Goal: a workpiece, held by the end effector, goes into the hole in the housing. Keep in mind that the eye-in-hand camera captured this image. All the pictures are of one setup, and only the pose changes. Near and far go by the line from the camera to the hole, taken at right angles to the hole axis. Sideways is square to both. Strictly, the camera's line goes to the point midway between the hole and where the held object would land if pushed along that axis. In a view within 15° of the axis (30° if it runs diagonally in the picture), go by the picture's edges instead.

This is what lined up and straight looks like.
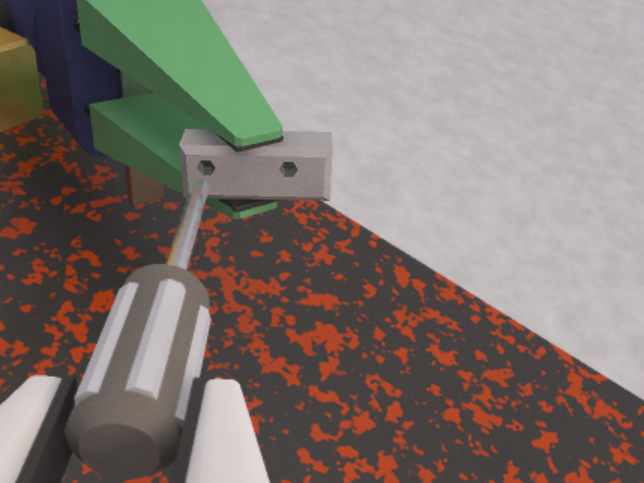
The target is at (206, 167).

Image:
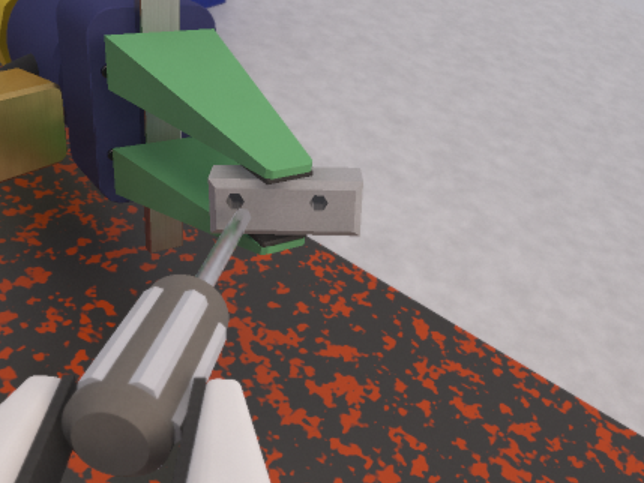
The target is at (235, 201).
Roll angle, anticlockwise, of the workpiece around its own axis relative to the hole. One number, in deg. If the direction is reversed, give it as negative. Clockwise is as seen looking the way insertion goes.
-8.1
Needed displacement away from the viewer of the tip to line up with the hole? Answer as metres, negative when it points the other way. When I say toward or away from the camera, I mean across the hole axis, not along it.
-0.0018

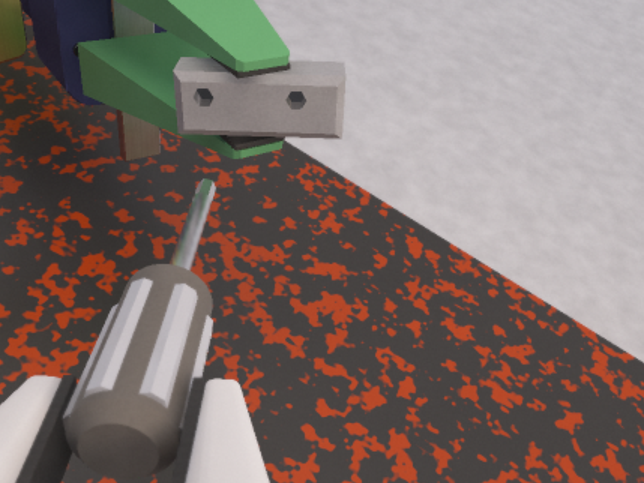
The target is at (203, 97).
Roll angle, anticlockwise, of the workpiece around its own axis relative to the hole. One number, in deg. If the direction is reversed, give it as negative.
-14.6
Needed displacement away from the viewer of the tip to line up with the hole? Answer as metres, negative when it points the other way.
-0.0247

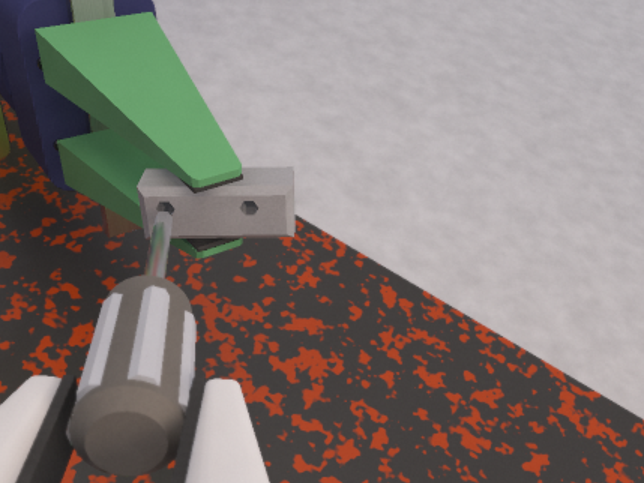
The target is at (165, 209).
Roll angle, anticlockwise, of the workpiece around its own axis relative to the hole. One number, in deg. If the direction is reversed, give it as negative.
0.3
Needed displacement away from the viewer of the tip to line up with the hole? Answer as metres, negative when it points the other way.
-0.0011

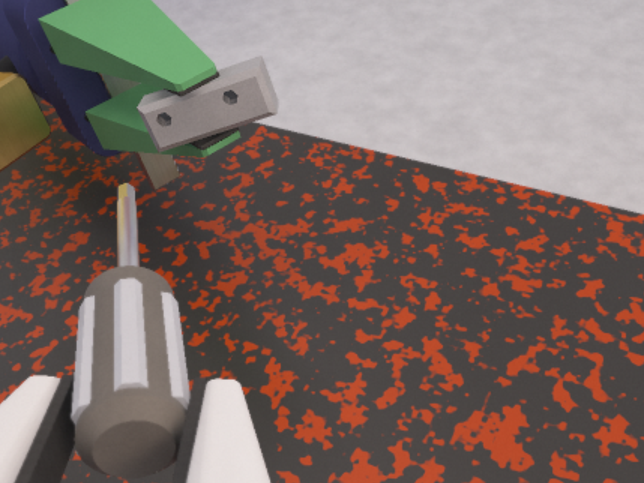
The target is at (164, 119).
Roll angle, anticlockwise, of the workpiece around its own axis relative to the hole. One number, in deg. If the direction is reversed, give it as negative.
-1.1
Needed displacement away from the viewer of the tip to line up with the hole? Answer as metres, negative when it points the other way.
-0.0011

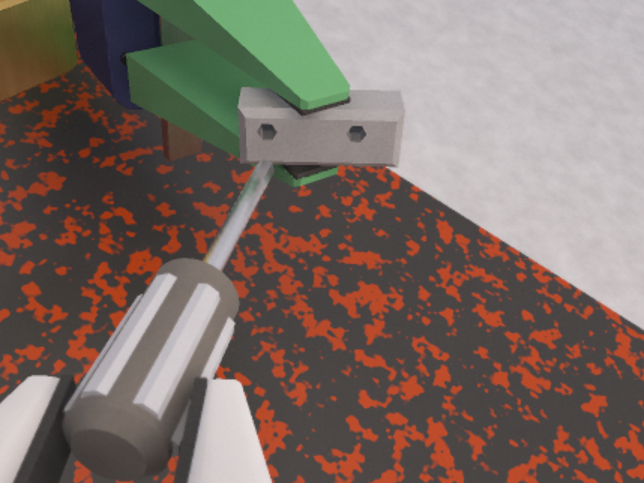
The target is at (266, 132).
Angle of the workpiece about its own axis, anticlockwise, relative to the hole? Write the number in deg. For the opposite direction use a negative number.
-15.8
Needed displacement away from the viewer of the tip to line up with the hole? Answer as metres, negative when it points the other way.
-0.0082

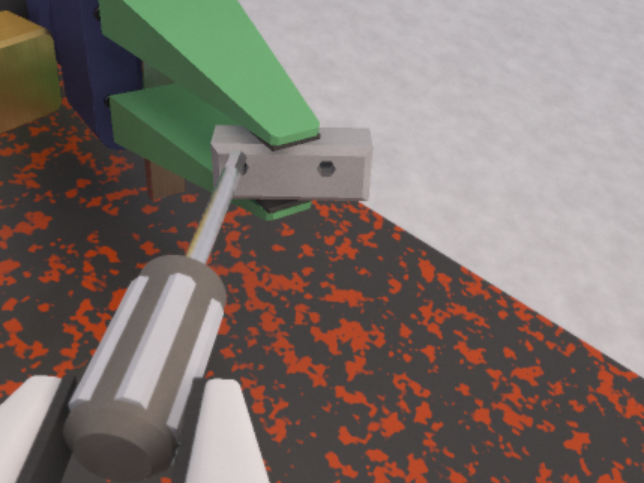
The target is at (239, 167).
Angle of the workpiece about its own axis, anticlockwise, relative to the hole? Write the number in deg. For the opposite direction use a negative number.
4.7
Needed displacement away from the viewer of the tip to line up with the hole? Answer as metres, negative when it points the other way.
0.0049
